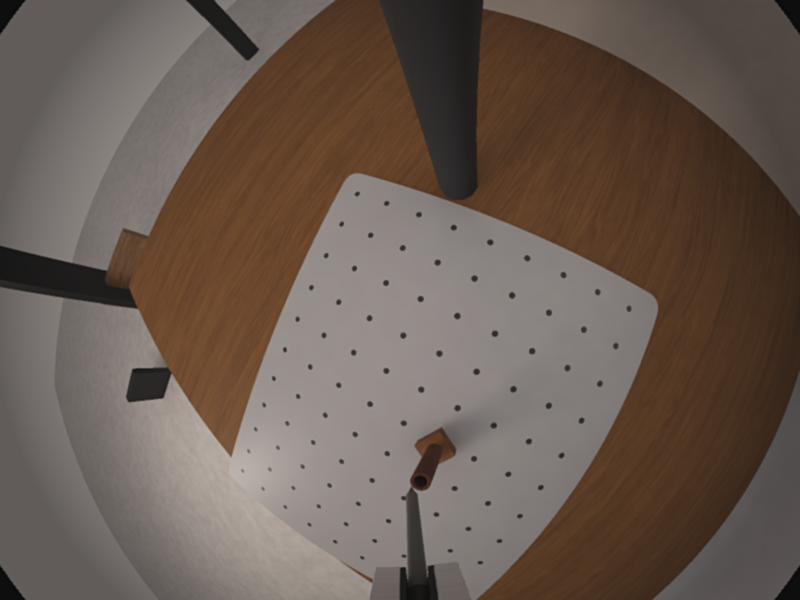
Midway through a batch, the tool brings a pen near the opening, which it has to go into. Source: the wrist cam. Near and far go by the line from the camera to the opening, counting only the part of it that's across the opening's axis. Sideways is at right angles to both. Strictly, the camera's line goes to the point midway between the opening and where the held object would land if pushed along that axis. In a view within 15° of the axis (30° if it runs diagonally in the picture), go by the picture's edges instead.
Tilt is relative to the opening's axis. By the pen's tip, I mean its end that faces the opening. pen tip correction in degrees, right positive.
11

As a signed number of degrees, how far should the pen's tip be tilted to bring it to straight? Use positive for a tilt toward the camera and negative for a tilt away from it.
+11°

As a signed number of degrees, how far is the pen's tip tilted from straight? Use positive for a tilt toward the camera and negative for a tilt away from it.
-11°

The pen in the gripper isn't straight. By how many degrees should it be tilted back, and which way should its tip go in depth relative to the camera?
11°, tip toward the camera

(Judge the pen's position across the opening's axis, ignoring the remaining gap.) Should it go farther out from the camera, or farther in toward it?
Farther in toward the camera, 3.7 mm.

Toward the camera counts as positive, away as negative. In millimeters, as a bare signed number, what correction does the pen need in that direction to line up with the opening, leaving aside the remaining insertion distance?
3.7

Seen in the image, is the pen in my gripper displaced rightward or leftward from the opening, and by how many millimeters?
Leftward, 4.6 mm

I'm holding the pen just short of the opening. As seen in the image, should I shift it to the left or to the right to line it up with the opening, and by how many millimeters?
To the right, 4.6 mm
